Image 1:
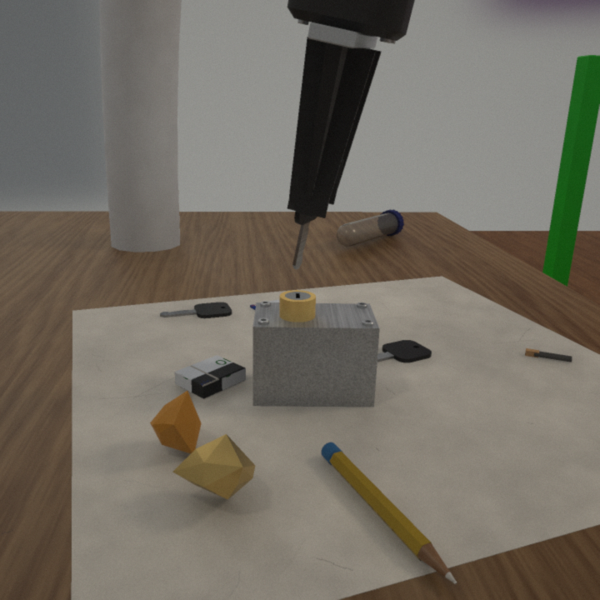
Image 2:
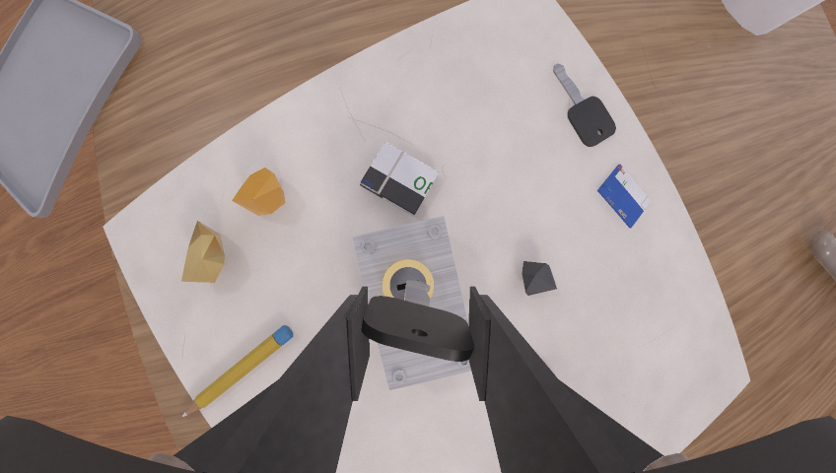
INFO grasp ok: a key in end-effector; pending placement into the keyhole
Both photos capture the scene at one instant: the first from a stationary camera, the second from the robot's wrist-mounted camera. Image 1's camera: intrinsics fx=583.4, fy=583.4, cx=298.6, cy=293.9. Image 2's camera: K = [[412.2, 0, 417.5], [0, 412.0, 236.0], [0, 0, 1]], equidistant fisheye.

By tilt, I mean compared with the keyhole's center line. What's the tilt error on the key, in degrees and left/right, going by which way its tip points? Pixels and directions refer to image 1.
10.1° left

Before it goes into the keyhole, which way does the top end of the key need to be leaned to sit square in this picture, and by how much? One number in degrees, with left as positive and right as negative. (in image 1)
10.1°

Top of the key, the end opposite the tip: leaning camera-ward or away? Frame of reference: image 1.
Camera-ward

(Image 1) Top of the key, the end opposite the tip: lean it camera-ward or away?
Away

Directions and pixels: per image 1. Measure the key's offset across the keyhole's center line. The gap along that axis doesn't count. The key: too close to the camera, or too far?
Too far

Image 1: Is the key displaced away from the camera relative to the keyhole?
Yes

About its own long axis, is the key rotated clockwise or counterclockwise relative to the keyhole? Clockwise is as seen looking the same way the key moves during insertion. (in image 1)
Clockwise

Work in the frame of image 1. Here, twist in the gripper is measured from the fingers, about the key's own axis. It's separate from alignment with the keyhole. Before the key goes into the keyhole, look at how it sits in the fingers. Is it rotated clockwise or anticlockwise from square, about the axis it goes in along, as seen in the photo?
It's rotated clockwise from square.

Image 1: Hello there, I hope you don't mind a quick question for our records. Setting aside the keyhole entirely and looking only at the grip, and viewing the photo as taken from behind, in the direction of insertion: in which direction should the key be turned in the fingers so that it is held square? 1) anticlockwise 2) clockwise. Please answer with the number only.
1
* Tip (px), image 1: [296, 268]
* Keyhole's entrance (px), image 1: [297, 295]
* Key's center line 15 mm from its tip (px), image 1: [301, 243]
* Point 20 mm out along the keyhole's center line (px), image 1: [298, 261]
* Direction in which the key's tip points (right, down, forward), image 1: [-0.20, 0.89, 0.42]
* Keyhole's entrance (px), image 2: [408, 285]
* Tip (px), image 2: [418, 283]
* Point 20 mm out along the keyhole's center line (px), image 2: [411, 289]
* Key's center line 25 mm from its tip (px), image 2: [418, 305]
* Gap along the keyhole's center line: 1.5 cm
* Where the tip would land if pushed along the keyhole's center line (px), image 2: [415, 280]
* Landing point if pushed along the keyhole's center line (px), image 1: [295, 294]

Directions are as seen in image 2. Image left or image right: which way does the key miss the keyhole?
Image right

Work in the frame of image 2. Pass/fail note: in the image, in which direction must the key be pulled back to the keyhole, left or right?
Left

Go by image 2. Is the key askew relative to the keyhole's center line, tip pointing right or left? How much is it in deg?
4.3° right

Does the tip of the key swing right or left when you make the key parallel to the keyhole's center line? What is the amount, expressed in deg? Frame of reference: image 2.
4.3° left
